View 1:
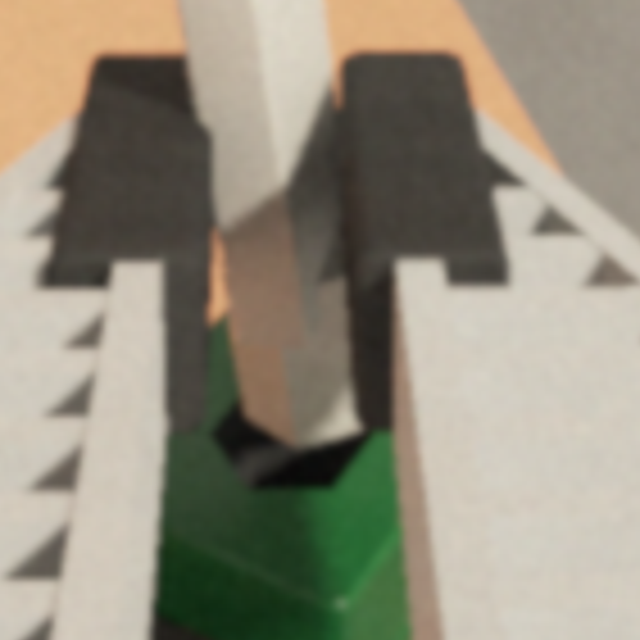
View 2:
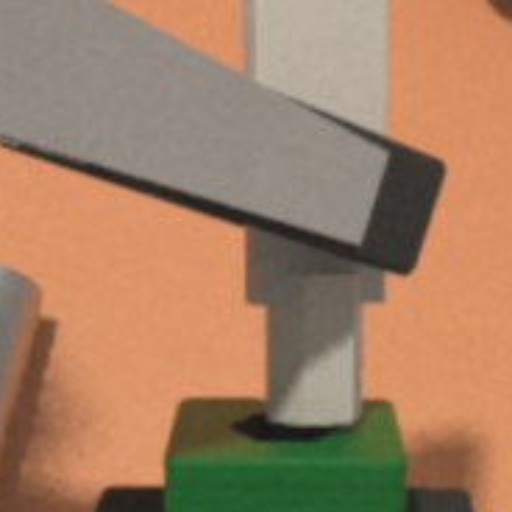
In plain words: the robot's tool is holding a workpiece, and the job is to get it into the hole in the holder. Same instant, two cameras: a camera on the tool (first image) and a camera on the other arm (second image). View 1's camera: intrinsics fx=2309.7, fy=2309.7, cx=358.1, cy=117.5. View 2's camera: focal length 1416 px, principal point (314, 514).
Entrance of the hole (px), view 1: (291, 434)
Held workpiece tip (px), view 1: (314, 399)
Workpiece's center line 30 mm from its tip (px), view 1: (261, 59)
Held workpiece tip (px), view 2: (314, 418)
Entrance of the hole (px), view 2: (285, 426)
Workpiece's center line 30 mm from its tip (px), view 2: (315, 103)
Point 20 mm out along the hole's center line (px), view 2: (286, 223)
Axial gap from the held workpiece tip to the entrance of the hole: 0.0009 m
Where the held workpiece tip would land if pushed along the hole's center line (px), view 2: (314, 427)
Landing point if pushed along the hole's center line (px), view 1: (314, 408)
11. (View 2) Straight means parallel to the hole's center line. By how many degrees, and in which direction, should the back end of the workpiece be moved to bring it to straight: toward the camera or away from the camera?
7°, toward the camera
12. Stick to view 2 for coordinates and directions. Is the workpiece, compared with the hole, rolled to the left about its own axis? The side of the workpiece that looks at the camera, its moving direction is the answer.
No
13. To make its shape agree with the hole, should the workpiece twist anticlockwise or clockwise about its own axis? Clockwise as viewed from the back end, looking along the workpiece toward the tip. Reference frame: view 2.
Clockwise
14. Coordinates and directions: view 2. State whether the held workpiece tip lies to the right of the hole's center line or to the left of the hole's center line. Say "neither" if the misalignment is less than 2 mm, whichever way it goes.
Right
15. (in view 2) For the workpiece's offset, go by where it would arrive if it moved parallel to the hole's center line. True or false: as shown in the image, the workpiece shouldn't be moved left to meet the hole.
False
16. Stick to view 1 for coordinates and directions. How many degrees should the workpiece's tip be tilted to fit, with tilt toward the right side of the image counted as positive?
-7°
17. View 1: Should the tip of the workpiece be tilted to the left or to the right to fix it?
The tip should be tilted to the left.
